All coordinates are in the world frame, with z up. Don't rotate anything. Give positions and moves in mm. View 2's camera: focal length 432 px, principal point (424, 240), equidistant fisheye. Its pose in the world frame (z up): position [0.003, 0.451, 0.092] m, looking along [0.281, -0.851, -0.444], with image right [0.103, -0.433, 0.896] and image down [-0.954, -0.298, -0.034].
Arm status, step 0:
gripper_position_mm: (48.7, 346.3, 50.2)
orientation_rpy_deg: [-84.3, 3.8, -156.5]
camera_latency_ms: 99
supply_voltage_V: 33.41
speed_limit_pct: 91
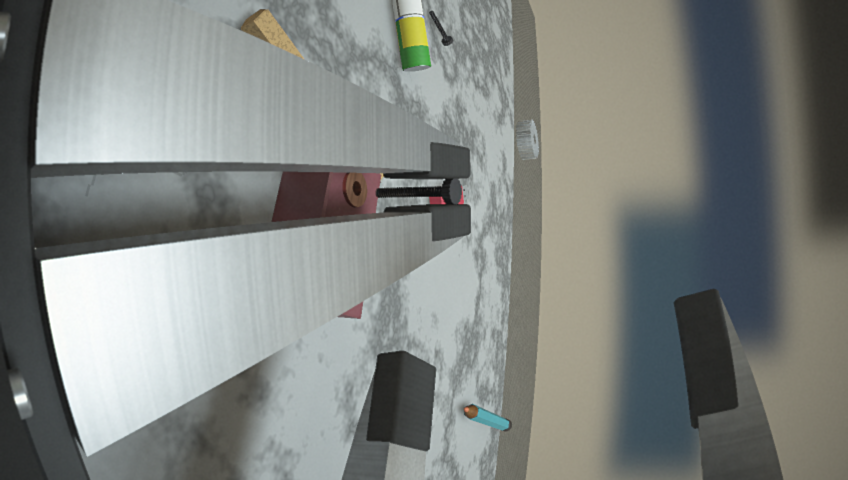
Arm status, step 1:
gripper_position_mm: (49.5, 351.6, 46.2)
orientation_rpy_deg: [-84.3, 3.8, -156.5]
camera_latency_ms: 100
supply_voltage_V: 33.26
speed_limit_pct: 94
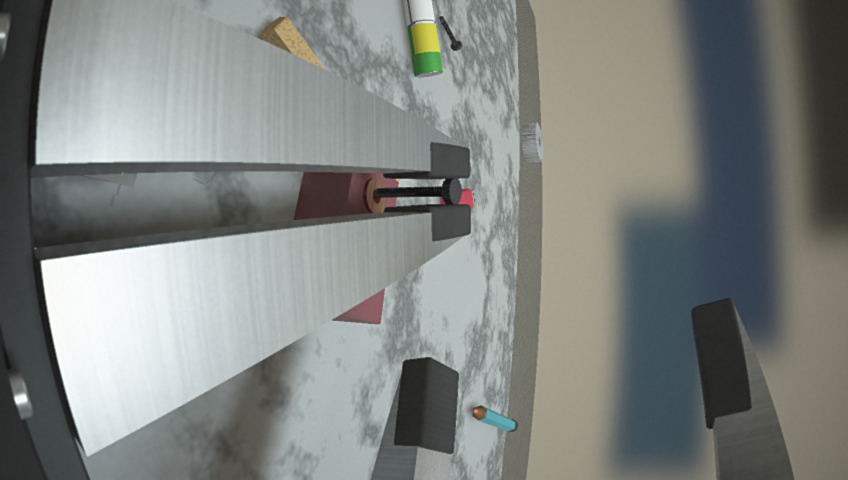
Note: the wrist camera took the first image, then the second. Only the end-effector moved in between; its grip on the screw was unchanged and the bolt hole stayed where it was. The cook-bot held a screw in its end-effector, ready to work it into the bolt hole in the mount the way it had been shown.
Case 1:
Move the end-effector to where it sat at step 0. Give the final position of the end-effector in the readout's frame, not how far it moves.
(48.7, 346.3, 50.2)
